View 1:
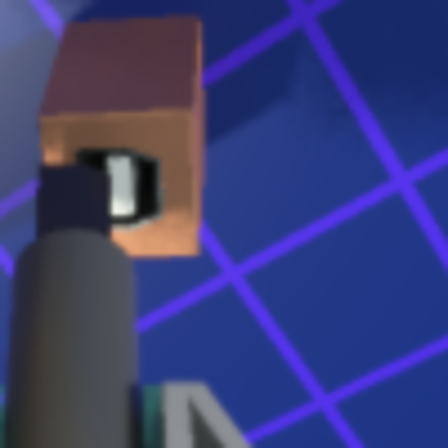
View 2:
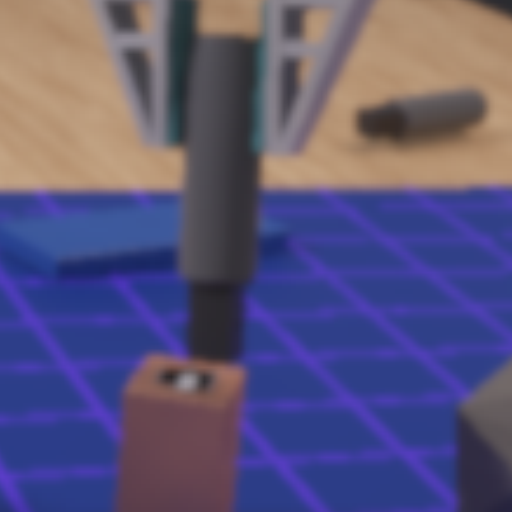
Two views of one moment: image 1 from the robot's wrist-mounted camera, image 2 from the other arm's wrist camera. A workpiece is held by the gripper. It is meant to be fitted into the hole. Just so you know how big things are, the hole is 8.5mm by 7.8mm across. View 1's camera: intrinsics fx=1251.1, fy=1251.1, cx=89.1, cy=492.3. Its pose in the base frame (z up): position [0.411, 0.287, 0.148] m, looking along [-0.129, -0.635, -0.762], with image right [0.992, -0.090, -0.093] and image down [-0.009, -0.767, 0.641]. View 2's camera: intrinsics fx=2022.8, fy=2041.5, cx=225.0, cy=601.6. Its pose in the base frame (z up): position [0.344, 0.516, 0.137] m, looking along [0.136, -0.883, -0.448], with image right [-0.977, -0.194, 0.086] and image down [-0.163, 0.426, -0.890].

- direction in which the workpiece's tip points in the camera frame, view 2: [-0.05, 0.97, 0.25]
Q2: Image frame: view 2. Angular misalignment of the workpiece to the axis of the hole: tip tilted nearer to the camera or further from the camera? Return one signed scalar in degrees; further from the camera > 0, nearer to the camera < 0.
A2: -12
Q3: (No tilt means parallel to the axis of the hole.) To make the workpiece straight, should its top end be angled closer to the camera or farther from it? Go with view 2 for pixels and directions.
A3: It should be angled closer to the camera.
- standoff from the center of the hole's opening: 0.40 cm
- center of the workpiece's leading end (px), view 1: [75, 195]
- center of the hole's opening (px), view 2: [186, 378]
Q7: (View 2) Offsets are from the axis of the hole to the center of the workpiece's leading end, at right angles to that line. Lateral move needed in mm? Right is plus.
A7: -3.9 mm
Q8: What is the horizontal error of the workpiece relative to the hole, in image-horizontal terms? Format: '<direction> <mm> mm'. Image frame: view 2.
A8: right 3.9 mm
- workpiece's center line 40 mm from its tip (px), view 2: [226, 87]
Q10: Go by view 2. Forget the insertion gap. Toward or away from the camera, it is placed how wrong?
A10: Too much toward the camera
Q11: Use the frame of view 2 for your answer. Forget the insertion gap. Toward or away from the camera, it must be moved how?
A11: Away from the camera
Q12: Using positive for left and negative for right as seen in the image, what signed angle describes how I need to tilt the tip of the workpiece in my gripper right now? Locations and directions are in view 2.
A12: 2°
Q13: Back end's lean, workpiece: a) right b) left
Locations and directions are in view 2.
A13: b
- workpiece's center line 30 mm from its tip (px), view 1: [72, 412]
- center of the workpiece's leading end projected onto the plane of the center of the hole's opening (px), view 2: [211, 386]
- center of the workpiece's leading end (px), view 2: [213, 361]
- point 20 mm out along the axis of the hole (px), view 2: [196, 251]
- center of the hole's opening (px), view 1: [120, 189]
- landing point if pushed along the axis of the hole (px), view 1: [78, 177]
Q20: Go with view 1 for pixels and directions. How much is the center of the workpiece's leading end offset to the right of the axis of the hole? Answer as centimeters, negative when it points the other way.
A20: -0.45
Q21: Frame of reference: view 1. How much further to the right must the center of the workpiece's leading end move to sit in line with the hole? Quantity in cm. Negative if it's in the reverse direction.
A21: 0.45
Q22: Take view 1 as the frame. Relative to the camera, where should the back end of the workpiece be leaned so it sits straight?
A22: Toward the camera
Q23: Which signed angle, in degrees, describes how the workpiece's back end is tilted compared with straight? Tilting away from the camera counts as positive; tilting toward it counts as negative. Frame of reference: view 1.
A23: +10°
